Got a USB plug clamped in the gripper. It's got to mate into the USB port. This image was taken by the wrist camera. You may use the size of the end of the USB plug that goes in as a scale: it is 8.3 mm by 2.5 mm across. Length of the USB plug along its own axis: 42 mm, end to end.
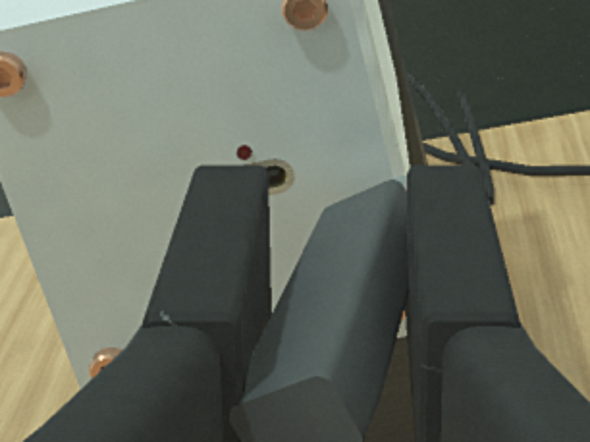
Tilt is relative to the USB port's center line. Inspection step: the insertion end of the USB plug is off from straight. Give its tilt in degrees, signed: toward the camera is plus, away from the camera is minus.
-5°

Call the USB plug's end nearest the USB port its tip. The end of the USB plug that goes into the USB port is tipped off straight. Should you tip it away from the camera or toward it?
toward

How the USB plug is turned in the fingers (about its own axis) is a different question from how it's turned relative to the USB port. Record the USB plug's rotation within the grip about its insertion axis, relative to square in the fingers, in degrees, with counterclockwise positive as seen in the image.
+30°

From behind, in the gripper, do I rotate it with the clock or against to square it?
with

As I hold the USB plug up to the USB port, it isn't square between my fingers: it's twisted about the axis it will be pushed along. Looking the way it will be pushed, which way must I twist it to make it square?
Clockwise

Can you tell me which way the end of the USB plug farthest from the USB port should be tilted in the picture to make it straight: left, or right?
Right

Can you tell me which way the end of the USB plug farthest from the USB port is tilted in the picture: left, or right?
Left

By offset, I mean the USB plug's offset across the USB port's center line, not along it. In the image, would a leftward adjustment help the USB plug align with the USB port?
Yes

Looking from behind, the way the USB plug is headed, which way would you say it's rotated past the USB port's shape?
Counterclockwise.

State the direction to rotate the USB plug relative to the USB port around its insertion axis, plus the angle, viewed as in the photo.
clockwise, 18°

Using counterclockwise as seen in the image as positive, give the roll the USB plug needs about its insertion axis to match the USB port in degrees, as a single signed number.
-18
